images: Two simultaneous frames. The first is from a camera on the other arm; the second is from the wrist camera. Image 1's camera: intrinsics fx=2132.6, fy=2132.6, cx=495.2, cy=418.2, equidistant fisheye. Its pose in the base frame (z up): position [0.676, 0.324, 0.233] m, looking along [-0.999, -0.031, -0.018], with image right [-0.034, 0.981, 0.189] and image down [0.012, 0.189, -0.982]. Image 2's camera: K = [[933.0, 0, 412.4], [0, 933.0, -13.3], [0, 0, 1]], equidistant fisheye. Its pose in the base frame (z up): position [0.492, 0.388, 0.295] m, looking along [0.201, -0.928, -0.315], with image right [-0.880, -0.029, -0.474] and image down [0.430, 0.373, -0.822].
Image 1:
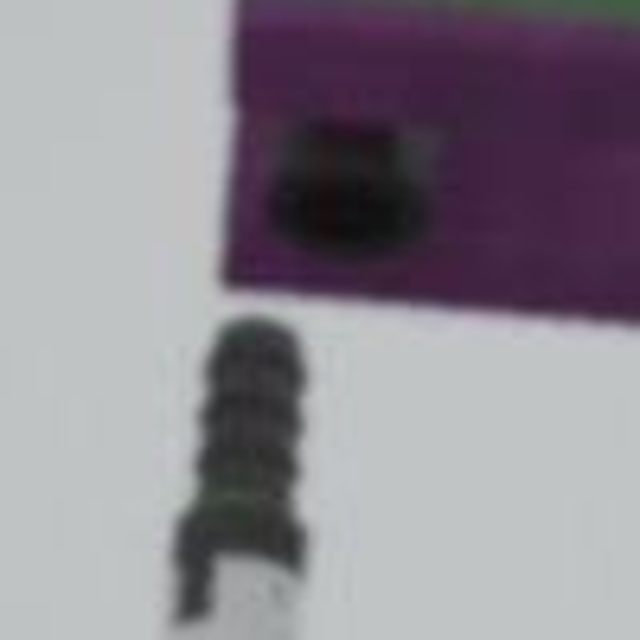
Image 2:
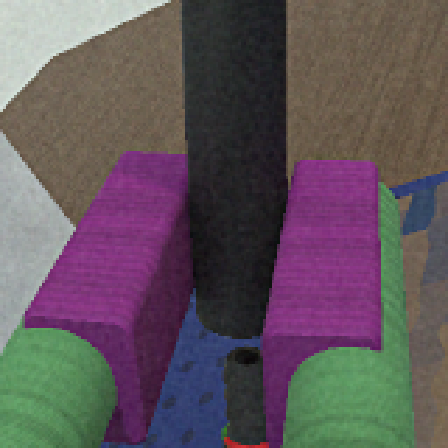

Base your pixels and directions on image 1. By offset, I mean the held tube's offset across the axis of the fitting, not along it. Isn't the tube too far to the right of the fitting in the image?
Yes
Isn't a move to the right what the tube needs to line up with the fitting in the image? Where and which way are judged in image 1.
No
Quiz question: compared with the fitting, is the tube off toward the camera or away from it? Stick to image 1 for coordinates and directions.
Away from it
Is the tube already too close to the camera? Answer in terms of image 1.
No
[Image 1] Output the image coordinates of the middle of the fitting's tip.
(258, 337)
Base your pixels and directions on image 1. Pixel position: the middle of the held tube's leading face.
(346, 214)
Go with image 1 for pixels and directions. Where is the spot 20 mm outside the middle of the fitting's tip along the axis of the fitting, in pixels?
(284, 70)
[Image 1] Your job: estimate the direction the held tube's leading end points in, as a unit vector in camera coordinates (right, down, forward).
[-0.03, 0.87, -0.48]
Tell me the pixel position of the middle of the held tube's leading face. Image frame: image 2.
(243, 313)
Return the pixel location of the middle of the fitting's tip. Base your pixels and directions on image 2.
(246, 357)
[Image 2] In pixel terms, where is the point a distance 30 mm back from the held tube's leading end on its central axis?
(234, 67)
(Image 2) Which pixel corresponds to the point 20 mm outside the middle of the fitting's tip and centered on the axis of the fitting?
(240, 217)
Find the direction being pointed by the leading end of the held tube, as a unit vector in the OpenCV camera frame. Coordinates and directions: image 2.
[-0.04, 0.97, 0.22]
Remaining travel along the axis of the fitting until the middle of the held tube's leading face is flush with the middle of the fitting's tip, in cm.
1.0 cm
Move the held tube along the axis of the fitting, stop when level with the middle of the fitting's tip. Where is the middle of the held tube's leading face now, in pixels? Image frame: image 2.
(247, 379)
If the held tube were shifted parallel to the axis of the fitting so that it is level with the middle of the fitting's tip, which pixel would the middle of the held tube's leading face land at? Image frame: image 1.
(336, 349)
